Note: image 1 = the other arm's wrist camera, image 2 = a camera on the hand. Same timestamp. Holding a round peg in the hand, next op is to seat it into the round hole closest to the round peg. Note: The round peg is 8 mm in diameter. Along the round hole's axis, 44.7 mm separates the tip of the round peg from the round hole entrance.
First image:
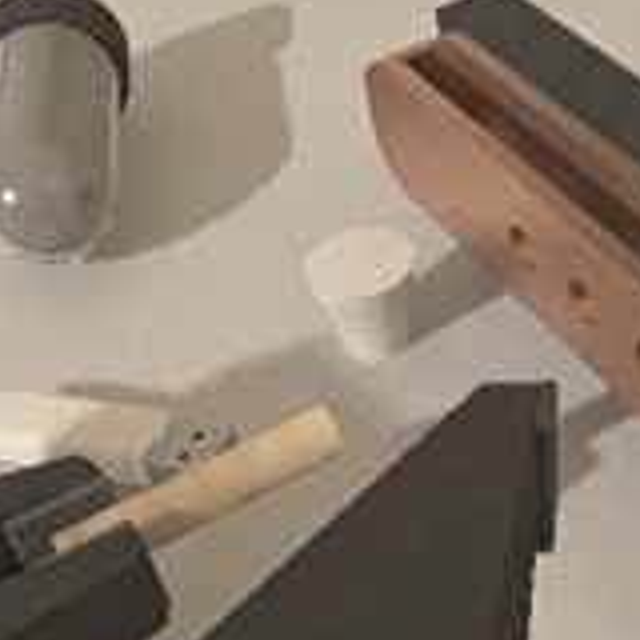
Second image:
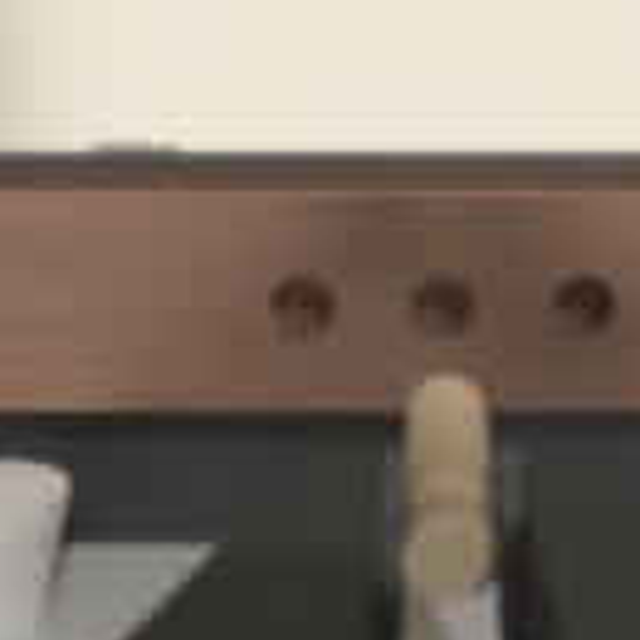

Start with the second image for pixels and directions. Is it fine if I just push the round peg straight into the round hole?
Yes. It's lined up and straight, so push it straight in.
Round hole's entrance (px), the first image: (583, 303)
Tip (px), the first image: (330, 430)
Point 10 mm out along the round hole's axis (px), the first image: (530, 330)
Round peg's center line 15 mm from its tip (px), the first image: (236, 477)
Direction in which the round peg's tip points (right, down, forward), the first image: [0.82, -0.43, 0.38]
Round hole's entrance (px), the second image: (443, 307)
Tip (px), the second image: (446, 412)
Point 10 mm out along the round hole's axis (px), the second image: (443, 327)
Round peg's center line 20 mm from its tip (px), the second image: (448, 476)
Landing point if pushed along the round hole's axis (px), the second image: (442, 308)
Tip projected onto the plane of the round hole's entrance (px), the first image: (583, 303)
